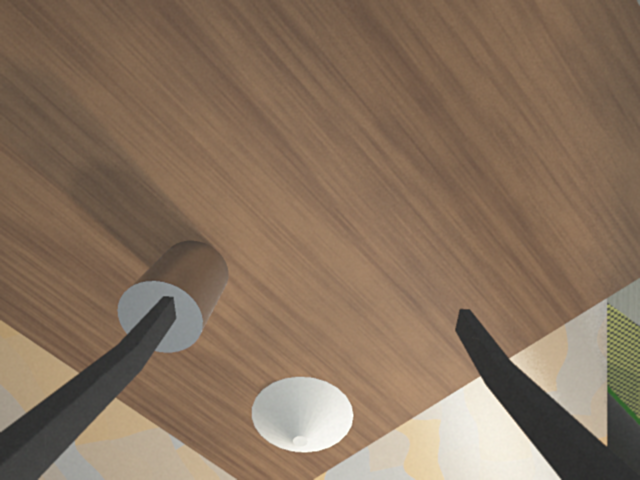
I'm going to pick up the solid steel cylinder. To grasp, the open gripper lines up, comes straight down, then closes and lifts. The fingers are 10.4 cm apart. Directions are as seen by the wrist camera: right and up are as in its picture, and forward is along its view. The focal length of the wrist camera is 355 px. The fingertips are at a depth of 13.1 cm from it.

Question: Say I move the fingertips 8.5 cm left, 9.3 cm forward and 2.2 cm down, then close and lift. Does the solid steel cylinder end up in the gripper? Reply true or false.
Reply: false

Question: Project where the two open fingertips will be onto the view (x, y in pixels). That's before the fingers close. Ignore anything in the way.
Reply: (100, 314) and (265, 321)

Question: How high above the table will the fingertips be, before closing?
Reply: 2.7 cm

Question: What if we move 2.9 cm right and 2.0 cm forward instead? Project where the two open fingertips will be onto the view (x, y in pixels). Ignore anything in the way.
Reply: (262, 298) and (505, 309)

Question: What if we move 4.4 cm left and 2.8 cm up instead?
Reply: (57, 232) and (338, 244)

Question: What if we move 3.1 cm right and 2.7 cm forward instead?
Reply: (268, 296) and (502, 306)

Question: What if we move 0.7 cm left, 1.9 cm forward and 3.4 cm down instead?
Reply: (177, 379) and (423, 390)

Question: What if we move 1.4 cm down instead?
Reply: (175, 346) and (457, 358)

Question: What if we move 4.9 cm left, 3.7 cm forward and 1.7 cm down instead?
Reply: (103, 328) and (323, 337)
